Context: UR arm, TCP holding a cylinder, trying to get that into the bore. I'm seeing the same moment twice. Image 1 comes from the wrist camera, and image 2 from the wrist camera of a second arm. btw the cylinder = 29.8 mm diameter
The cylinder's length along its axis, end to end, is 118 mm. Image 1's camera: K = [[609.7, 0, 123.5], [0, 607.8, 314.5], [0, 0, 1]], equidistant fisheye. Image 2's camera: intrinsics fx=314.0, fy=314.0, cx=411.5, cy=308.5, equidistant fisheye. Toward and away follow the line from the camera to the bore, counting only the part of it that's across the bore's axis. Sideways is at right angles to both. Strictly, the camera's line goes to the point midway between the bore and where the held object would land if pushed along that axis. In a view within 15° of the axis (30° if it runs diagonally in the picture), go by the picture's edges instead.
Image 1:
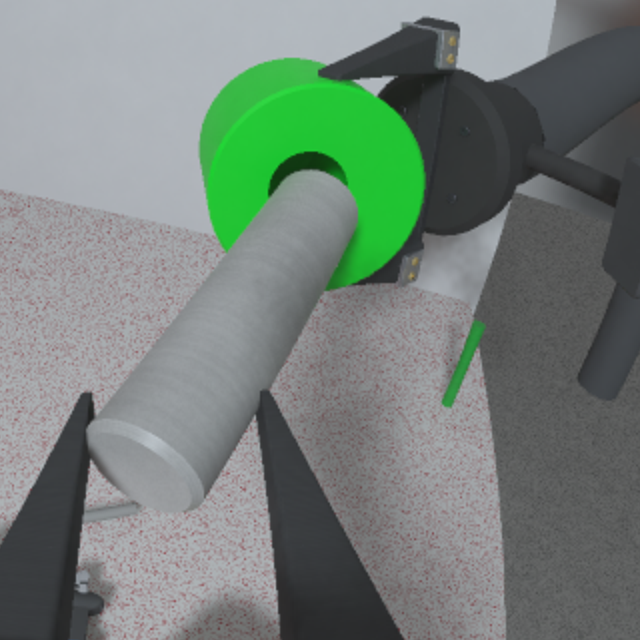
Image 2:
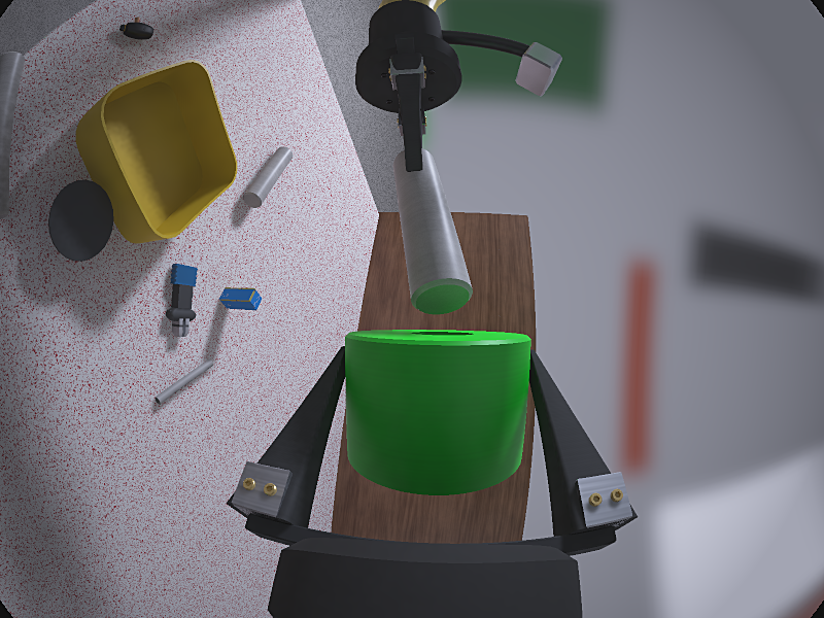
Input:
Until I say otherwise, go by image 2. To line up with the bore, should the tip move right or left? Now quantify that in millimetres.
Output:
0.0 mm
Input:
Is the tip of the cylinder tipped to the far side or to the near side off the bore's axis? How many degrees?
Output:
29° to the near side
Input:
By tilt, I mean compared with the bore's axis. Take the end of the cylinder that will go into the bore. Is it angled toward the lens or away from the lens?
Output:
Toward the lens
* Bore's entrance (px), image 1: (308, 190)
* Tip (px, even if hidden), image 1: (318, 206)
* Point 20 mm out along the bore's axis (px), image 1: (321, 212)
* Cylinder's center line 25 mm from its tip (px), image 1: (294, 244)
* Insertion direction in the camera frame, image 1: [0.06, -0.54, 0.84]
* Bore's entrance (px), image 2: (442, 333)
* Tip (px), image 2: (442, 300)
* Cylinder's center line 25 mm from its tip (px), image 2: (434, 260)
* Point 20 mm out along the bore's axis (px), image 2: (442, 291)
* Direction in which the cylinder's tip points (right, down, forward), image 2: [0.11, 0.85, -0.52]
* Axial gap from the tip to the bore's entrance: 15.5 mm
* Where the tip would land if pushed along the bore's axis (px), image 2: (442, 333)
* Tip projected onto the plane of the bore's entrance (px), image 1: (308, 190)
